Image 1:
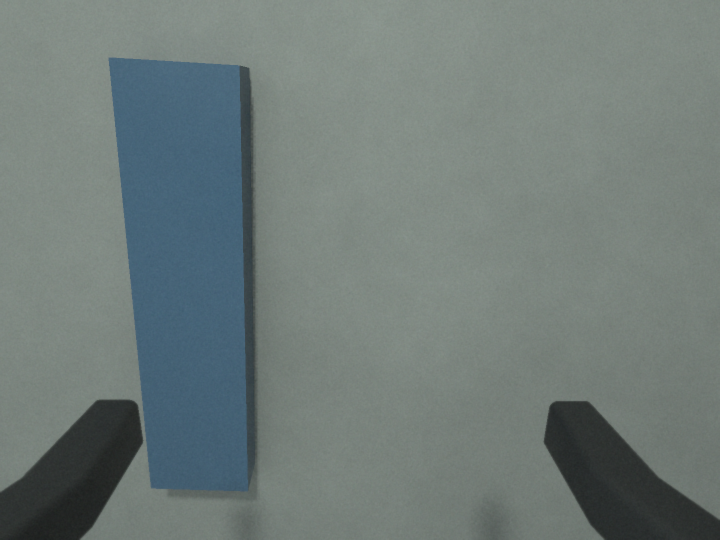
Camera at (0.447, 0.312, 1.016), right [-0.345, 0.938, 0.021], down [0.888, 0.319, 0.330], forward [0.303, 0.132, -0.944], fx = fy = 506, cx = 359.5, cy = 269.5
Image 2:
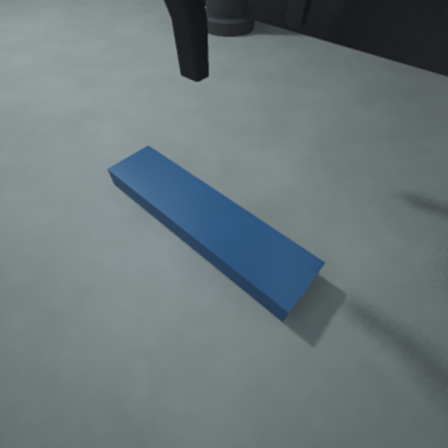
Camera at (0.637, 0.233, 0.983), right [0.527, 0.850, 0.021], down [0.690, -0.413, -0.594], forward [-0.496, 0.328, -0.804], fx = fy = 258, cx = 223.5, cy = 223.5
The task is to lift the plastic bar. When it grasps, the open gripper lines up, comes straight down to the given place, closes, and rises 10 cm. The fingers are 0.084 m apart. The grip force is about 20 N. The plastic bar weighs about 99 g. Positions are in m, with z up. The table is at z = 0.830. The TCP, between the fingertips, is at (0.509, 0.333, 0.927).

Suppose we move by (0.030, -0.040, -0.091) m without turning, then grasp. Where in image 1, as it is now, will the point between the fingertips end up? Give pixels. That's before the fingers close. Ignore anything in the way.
(222, 311)

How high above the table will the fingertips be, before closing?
0.007 m

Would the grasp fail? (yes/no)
no
